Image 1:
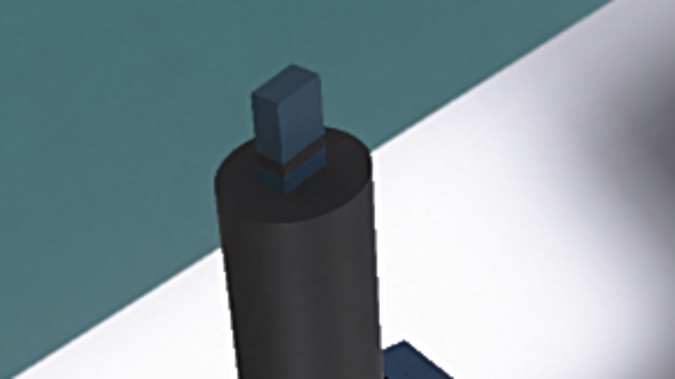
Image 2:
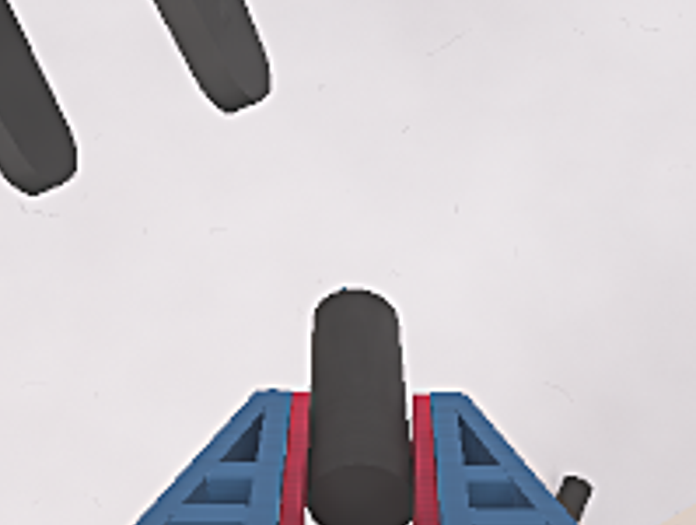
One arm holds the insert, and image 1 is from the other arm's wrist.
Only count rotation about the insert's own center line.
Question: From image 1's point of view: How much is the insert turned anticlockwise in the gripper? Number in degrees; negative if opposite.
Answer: +13
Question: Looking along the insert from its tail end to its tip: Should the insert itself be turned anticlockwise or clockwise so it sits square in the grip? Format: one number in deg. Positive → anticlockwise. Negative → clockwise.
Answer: +13
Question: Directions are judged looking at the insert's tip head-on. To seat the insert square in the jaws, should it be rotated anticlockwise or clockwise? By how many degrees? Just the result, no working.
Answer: Clockwise, 13°
